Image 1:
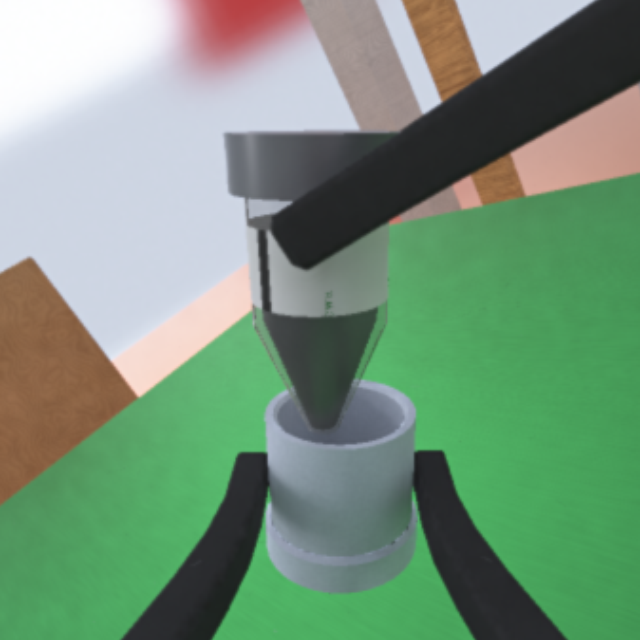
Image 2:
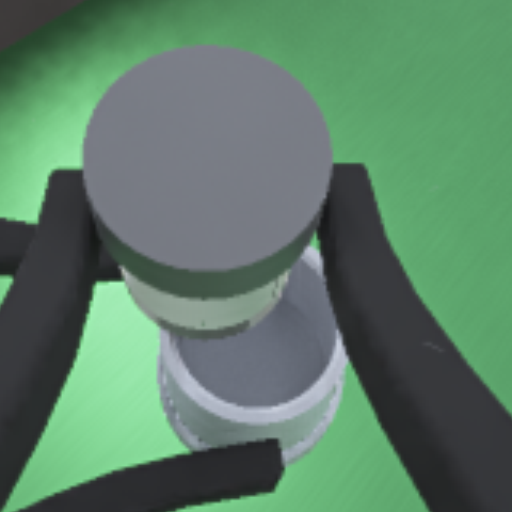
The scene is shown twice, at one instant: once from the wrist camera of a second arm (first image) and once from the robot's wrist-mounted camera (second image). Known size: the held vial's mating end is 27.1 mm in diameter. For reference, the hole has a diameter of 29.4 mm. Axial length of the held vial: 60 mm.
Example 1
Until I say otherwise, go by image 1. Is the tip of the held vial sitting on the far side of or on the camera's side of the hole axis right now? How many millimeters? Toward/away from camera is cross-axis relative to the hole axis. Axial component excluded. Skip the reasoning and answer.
camera's side, 8 mm
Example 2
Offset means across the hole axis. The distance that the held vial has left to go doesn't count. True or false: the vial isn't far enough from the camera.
True
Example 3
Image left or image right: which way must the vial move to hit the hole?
Image right
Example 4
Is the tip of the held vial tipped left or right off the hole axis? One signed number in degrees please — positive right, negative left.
0
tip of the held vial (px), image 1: [323, 426]
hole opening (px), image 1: [340, 409]
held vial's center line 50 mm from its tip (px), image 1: [316, 189]
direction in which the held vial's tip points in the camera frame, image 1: [0.01, 0.93, 0.37]
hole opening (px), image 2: [255, 320]
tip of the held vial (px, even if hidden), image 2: [205, 305]
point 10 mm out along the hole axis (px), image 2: [257, 301]
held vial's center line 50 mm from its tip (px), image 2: [206, 183]
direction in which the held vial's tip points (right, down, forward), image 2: [-0.02, 0.59, 0.81]
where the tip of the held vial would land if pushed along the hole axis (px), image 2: [205, 306]
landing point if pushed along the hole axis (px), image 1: [323, 428]
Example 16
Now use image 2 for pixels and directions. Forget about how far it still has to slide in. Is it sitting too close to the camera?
No
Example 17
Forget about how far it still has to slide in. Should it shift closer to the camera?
Yes
